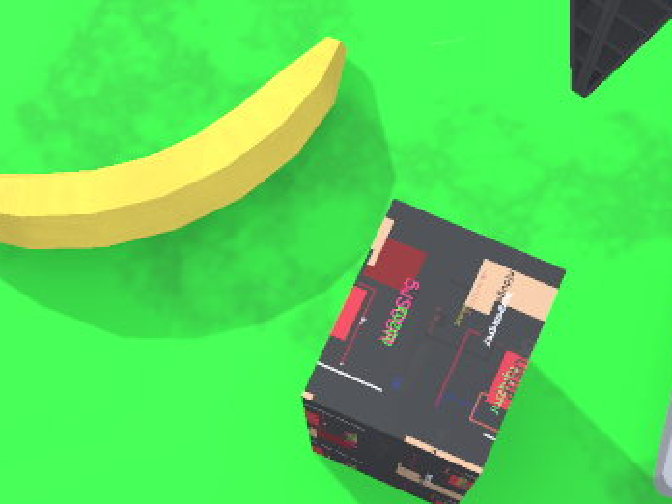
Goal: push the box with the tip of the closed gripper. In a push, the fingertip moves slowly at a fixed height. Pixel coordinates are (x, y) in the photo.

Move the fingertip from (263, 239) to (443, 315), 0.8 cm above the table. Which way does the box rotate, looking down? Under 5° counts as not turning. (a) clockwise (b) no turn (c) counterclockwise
a
